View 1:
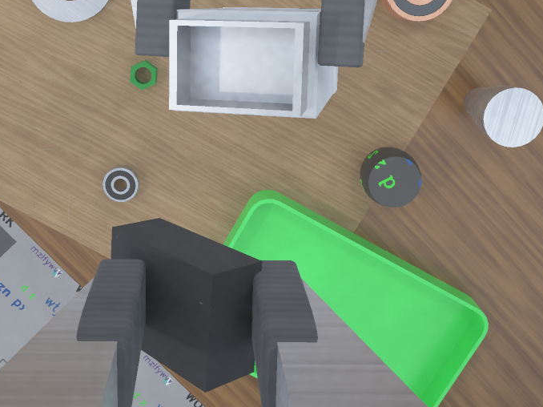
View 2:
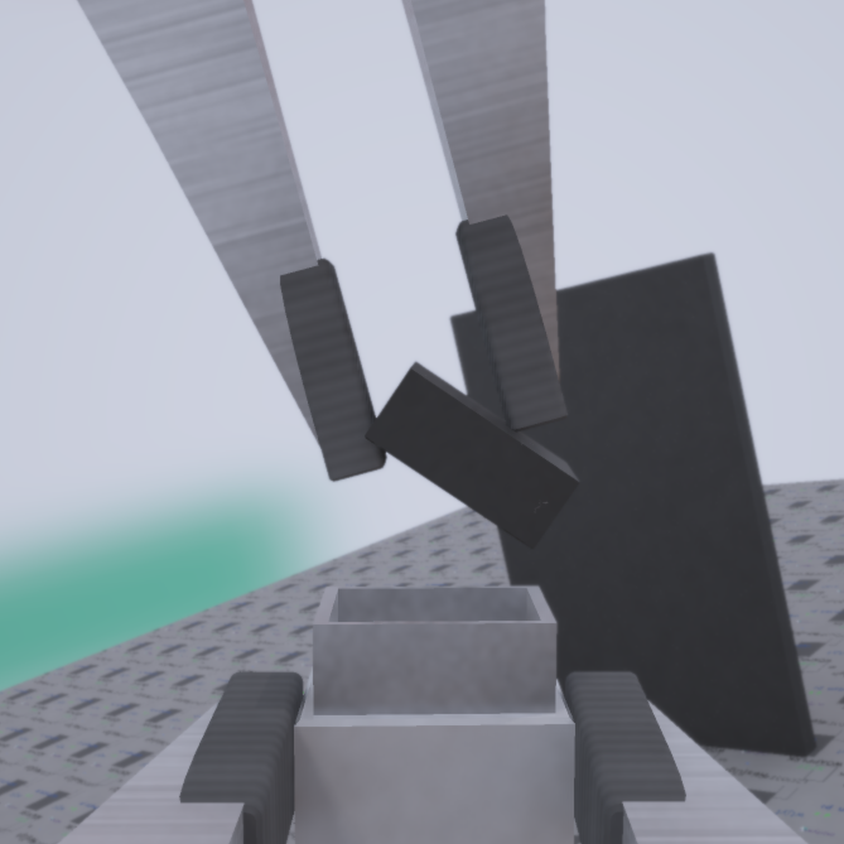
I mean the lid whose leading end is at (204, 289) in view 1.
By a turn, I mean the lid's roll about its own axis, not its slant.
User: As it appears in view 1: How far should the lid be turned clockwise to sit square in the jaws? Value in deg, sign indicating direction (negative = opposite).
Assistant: -4
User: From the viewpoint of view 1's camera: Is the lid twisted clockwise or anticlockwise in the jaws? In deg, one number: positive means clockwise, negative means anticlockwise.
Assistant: 4
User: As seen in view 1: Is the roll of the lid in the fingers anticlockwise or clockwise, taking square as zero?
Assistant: Clockwise
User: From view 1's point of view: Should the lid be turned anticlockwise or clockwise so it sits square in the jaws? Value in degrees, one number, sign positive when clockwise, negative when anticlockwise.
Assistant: -4
